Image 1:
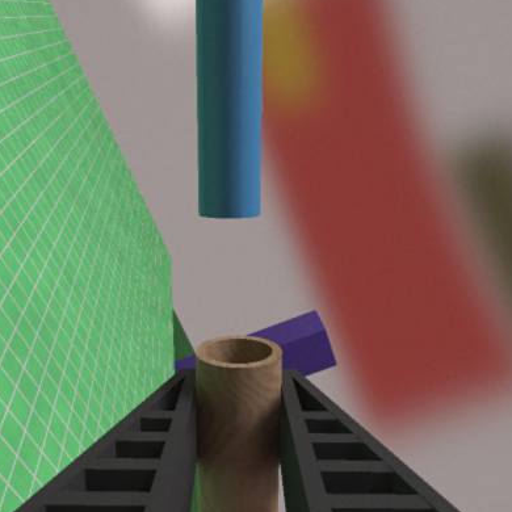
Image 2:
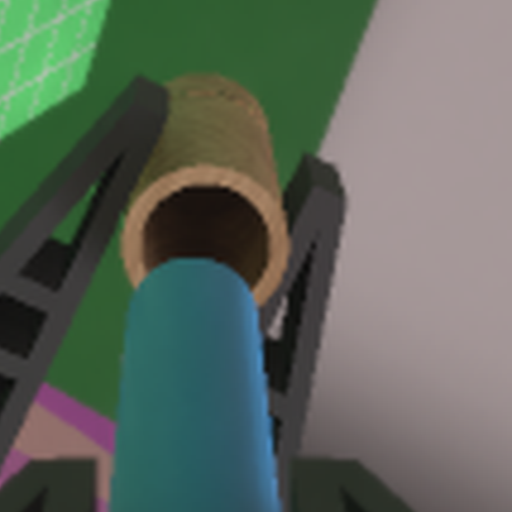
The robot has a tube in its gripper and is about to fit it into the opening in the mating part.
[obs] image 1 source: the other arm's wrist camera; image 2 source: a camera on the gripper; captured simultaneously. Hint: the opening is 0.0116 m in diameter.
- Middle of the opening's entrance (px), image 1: (238, 350)
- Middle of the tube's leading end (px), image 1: (229, 215)
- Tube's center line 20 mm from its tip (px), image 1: (229, 84)
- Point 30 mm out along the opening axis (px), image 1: (239, 171)
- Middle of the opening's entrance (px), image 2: (205, 246)
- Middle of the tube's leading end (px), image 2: (192, 320)
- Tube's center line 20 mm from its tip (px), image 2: (193, 420)
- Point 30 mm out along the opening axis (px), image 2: (209, 366)
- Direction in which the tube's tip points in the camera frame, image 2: [0.05, -0.22, 0.97]
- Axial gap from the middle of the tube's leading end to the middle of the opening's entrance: 23.0 mm
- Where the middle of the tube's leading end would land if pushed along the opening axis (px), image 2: (191, 234)
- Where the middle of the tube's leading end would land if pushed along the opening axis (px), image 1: (229, 349)
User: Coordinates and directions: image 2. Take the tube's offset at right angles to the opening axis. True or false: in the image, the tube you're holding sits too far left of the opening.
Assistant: True
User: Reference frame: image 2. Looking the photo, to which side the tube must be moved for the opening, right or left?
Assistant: Right
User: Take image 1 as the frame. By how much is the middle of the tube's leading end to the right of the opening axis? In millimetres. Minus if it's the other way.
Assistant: -1.5
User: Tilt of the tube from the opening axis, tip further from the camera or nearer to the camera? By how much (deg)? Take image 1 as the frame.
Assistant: 0 degrees
